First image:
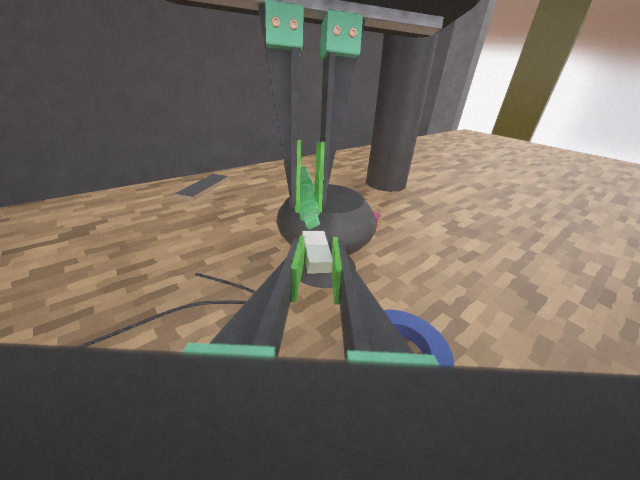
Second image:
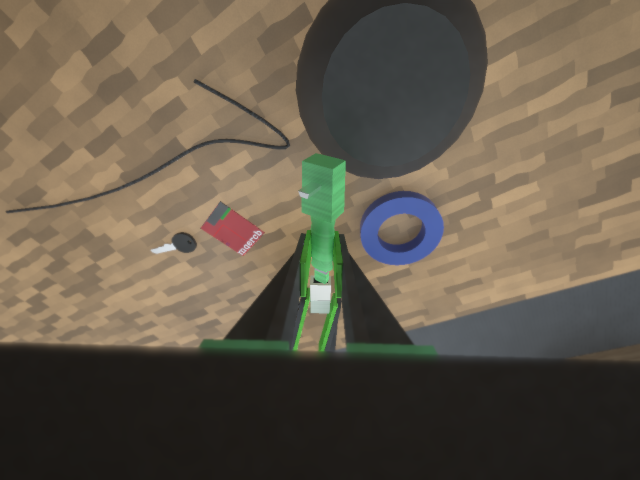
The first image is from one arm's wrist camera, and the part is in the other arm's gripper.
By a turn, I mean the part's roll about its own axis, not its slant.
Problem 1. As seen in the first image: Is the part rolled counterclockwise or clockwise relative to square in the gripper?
Counterclockwise
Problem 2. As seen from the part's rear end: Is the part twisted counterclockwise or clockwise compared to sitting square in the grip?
Clockwise
